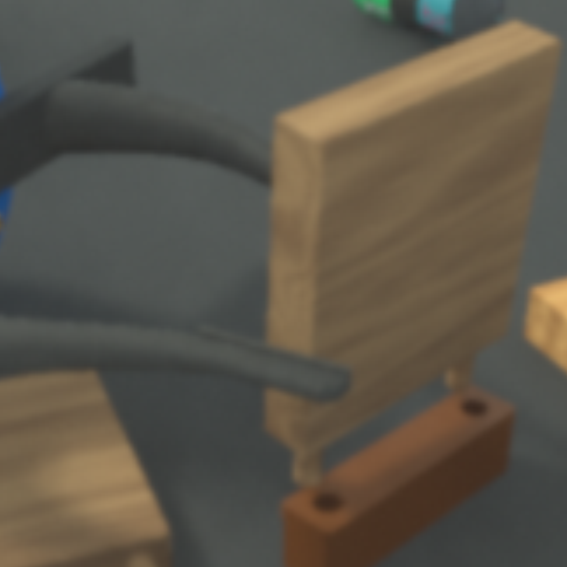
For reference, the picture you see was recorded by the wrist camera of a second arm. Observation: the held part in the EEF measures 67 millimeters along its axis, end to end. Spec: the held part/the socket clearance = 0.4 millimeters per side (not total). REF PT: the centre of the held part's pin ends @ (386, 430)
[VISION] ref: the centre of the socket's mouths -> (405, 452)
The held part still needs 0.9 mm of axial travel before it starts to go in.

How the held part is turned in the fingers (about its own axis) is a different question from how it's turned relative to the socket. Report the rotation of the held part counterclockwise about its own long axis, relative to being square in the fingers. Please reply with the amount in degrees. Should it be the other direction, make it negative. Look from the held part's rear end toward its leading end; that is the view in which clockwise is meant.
-20
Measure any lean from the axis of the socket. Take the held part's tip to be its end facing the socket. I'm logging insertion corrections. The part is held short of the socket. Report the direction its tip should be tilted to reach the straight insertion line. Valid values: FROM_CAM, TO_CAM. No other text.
TO_CAM
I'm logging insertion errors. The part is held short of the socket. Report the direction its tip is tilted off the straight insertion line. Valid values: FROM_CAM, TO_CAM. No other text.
FROM_CAM
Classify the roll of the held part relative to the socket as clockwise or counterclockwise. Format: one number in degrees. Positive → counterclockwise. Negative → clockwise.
-1
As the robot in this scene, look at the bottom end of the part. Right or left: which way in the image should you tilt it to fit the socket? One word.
right
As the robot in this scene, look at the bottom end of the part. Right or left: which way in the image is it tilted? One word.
left
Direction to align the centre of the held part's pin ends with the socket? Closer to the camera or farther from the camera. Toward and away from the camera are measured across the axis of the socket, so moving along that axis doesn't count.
Closer
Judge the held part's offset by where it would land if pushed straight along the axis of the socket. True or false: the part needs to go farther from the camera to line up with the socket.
False
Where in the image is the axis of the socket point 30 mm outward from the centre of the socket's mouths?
(414, 304)
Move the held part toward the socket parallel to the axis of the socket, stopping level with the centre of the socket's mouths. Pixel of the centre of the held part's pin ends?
(385, 434)
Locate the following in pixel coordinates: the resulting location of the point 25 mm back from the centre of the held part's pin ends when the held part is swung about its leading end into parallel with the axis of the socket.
(392, 309)
